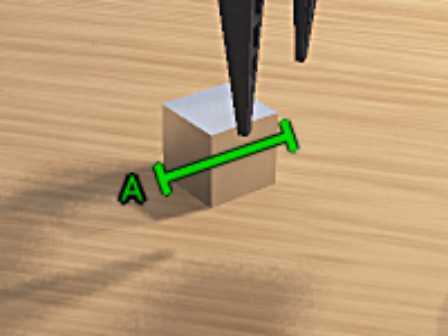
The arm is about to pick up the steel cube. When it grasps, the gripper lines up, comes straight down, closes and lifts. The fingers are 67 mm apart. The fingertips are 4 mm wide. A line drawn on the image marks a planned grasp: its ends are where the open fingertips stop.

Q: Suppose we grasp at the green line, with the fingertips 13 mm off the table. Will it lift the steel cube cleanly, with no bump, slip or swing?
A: Yes
